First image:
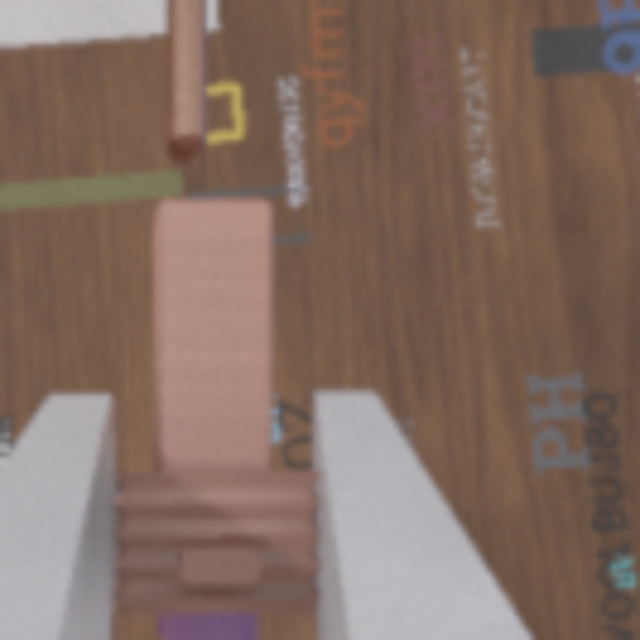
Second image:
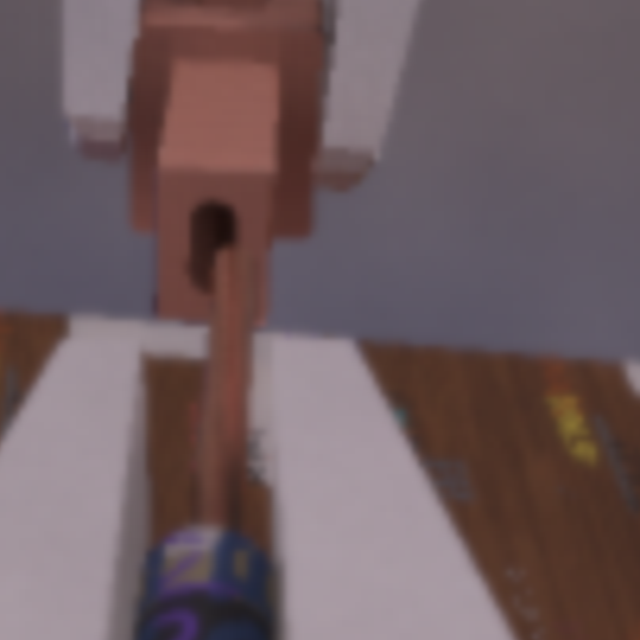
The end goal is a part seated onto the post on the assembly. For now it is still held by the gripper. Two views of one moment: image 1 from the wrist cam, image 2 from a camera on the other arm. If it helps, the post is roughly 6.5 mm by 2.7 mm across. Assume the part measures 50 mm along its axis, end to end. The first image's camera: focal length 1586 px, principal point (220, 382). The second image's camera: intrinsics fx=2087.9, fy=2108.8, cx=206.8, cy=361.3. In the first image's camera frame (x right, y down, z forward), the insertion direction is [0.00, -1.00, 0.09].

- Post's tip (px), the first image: (185, 154)
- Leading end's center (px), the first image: (209, 215)
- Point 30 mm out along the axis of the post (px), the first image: (186, 567)
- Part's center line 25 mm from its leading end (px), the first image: (211, 561)
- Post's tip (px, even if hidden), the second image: (235, 286)
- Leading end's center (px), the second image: (212, 247)
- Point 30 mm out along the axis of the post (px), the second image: (249, 107)
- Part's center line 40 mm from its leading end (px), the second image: (234, 34)
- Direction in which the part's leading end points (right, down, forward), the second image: [-0.05, 0.49, -0.87]
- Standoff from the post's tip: 4.6 mm
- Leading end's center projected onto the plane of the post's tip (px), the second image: (209, 279)
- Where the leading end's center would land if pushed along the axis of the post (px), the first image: (209, 153)

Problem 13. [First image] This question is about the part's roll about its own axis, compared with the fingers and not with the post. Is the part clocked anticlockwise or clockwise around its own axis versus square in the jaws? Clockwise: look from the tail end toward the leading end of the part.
Clockwise

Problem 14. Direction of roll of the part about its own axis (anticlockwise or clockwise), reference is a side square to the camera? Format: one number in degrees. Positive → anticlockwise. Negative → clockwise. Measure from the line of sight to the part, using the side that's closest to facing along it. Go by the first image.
-4

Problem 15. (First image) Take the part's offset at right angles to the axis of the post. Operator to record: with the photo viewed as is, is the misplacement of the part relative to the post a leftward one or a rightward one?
Rightward

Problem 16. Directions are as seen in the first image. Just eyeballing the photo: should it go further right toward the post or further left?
It should go further left.

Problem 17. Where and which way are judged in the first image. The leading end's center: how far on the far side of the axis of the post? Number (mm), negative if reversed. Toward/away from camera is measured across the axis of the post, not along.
-0.3

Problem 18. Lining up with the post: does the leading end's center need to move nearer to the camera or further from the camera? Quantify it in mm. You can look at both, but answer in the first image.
Further, 0.3 mm
